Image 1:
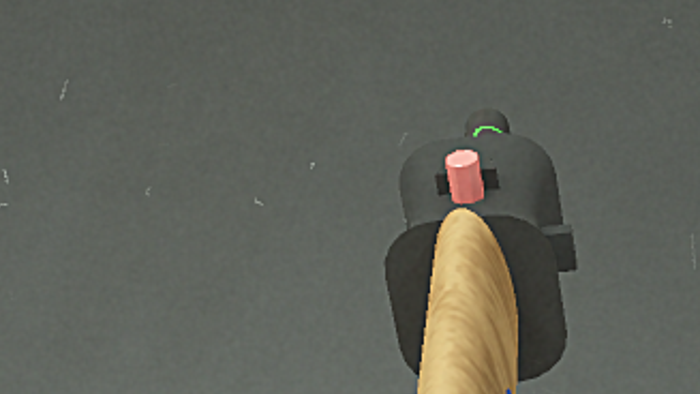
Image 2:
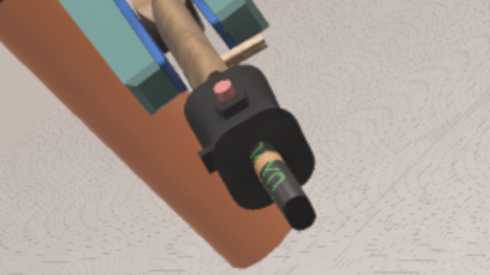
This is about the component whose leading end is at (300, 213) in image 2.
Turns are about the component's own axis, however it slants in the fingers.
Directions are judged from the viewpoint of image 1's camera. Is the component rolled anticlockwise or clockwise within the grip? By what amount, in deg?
8° anticlockwise
